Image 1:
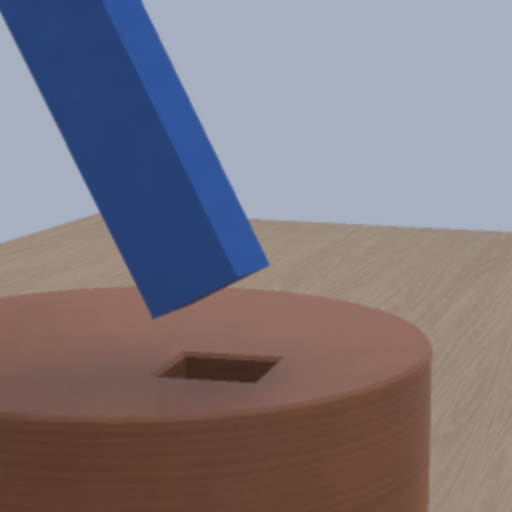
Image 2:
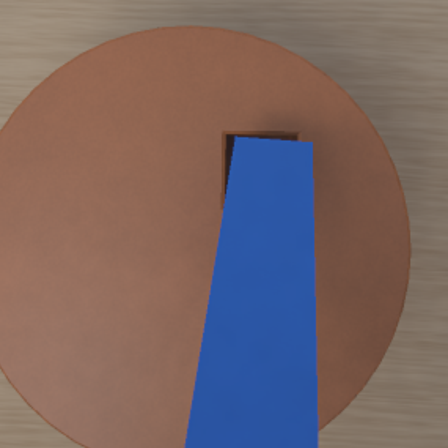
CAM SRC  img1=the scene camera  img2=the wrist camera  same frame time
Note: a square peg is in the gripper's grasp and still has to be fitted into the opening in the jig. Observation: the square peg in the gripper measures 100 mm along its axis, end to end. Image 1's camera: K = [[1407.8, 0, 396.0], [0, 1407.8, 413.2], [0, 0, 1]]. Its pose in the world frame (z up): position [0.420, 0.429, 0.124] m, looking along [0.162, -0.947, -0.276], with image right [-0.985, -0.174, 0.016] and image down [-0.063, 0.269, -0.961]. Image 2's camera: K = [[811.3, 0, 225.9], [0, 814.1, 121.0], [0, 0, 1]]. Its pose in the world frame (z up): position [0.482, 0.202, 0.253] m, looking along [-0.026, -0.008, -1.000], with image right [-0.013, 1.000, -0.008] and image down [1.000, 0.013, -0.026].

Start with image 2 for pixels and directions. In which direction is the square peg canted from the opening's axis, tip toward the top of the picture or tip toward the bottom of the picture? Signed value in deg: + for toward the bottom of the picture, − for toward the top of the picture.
-28
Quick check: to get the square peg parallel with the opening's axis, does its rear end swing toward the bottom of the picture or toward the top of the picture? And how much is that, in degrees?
up, 28°
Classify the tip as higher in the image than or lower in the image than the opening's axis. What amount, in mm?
0.0 mm
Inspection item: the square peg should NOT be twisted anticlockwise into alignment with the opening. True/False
False
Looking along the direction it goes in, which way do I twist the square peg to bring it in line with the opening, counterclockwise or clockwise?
Twist it 3° counterclockwise.
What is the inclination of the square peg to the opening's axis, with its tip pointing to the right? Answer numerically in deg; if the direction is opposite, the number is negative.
5
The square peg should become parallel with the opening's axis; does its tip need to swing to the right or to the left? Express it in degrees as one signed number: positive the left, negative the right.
5
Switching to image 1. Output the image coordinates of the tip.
(212, 291)
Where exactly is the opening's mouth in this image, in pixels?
(217, 366)
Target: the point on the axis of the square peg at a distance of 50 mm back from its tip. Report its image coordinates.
(74, 9)
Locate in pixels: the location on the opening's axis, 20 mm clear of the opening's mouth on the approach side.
(215, 247)
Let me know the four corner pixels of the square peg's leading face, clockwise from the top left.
(152, 319), (237, 277), (270, 265), (190, 304)
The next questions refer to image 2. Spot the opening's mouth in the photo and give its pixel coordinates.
(261, 170)
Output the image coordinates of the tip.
(271, 173)
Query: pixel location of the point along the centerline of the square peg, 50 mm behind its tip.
(260, 330)
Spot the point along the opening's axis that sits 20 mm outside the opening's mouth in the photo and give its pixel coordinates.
(264, 174)
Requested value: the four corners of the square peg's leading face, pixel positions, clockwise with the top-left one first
(235, 136), (312, 142), (306, 208), (232, 202)
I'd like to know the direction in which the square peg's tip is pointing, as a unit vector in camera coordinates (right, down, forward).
[0.09, -0.44, 0.89]
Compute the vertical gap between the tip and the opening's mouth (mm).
13.0 mm
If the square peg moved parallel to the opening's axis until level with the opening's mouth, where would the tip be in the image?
(268, 170)
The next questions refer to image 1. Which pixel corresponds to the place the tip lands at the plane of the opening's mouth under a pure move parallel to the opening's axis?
(214, 368)
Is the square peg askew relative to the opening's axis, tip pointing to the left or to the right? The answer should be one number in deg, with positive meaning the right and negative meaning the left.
25
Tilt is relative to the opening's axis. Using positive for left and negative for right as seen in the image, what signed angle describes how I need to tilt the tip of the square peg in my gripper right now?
25°
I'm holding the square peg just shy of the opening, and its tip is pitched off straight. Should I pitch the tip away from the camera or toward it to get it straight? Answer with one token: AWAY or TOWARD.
AWAY
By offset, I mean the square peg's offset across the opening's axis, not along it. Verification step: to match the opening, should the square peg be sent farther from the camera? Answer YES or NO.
YES
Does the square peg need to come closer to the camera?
No.
